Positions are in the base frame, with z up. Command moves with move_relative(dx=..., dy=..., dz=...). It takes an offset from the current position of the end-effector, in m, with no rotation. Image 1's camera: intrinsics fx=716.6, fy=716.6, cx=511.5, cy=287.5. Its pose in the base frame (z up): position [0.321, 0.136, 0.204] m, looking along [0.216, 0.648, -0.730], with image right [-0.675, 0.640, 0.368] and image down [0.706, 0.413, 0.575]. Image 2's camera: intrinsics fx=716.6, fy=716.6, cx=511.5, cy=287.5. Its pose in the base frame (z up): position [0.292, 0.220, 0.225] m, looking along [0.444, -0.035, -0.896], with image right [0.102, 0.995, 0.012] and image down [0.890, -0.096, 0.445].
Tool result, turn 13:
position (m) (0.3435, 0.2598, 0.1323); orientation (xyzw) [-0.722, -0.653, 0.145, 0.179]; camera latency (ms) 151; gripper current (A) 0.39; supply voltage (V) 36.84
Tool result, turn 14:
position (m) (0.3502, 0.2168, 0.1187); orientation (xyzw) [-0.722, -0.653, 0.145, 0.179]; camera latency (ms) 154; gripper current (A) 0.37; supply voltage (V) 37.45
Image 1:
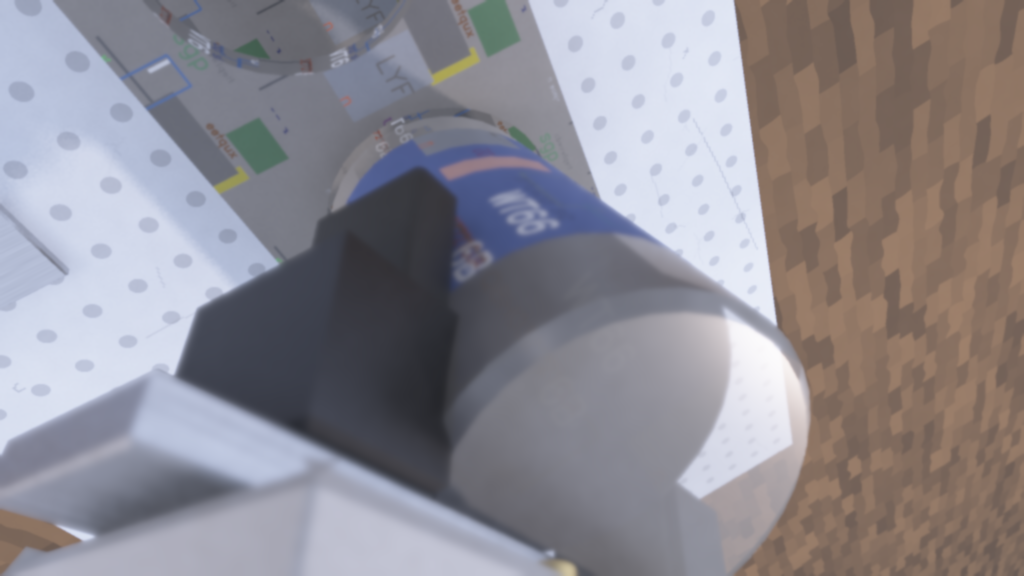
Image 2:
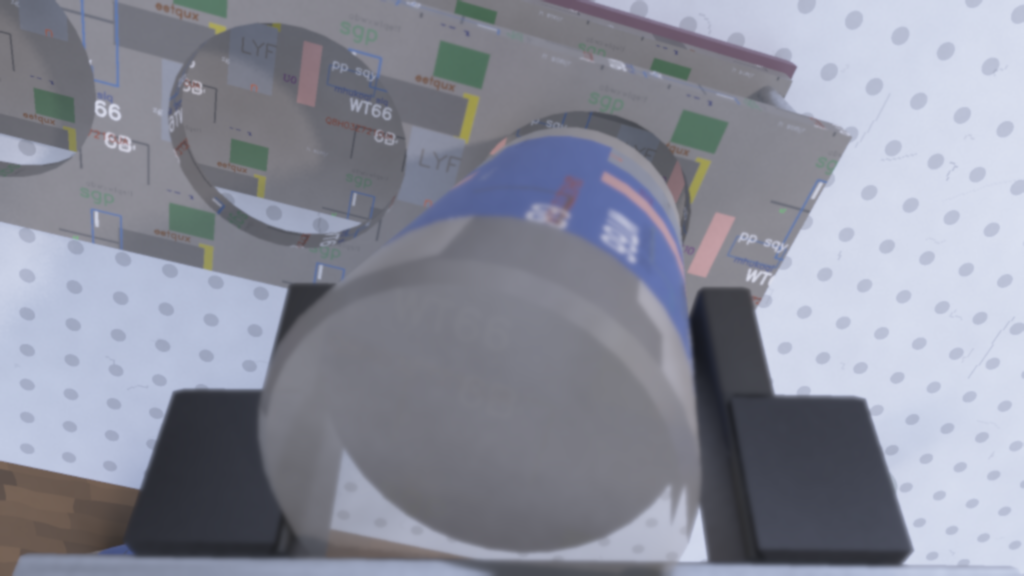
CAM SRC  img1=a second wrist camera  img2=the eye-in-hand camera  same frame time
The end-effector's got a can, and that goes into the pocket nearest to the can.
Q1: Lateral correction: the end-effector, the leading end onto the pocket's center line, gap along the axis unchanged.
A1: move_relative(dx=0.0005, dy=0.0030, dz=0.0001)
